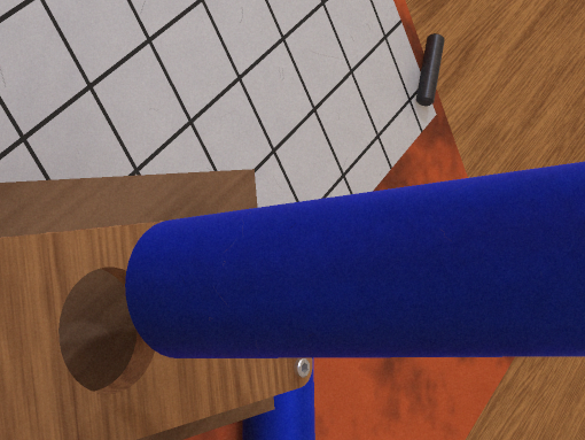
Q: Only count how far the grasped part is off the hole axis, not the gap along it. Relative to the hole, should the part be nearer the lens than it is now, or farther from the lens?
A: Farther
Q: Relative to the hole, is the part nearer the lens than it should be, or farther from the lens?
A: Nearer
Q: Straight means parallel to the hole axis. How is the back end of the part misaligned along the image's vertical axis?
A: Tilted up
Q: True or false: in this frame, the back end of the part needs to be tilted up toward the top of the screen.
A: False
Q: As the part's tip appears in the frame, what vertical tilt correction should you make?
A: Tip tilted up
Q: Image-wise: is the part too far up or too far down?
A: Too far up
